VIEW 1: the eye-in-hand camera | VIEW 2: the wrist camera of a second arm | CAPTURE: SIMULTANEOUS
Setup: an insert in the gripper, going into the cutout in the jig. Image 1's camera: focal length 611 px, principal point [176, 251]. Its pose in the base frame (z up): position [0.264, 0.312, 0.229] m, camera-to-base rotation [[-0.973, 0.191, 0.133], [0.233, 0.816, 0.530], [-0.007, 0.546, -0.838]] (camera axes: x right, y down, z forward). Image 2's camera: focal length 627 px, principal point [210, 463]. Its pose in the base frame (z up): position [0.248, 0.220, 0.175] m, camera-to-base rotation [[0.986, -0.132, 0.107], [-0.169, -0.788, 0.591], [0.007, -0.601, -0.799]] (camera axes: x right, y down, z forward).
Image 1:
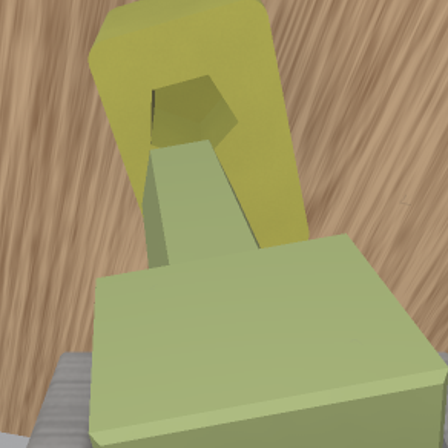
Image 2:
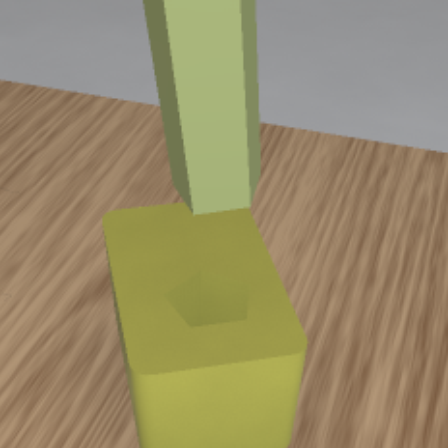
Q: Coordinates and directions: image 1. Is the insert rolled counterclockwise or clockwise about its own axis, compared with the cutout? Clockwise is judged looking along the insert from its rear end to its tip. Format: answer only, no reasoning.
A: clockwise

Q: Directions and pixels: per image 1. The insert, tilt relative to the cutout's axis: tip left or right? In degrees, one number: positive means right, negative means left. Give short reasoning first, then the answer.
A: Tip at [185, 182]
50 mm back along its center line: [211, 275]
If it were straight, that would be at [186, 295]
The difference has a component of 25.5 px right
At about 5.04 px/mm, that's 25.5 / 5.04 = 5.1 mm
Its rear end leans asin(5.1 / 50) = 6° that way, so its tip points left
=> -6

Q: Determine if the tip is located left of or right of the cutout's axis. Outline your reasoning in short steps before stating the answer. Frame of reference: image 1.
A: Tip at [185, 182], cutout at [190, 119]
Gap along the axis ≈ 35.1 mm
Pushed straight in, it lands at [184, 132]
Its miss has a component of 5.9 px left
Scale that way ≈ 3.18 px/mm
Offset = 5.9 / 3.18 = 1.9 mm
=> left

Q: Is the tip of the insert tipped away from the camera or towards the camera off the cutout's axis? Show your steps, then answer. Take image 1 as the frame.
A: Tip at [185, 182]
50 mm back along its center line: [211, 275]
If it were straight, that would be at [186, 295]
The difference has a component of 17.6 px towards the camera
At about 4.07 px/mm, that's 17.6 / 4.07 = 4.3 mm
Its rear end leans asin(4.3 / 50) = 5° that way, so its tip points away from the camera
=> away

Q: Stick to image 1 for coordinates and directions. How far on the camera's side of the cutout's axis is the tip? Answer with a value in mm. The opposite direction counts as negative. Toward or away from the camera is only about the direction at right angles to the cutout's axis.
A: -4.2

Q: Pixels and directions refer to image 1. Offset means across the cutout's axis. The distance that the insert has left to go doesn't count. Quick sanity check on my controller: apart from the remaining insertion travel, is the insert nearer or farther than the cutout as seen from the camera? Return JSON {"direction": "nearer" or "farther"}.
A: {"direction": "farther"}
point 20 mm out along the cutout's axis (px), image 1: [191, 145]
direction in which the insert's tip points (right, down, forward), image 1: [-0.09, -0.47, 0.88]
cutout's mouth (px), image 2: [210, 298]
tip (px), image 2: [218, 187]
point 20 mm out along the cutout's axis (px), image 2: [210, 243]
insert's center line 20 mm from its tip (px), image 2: [211, 115]
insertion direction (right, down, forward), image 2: [-0.01, 0.60, 0.80]
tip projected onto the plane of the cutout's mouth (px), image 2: [216, 290]
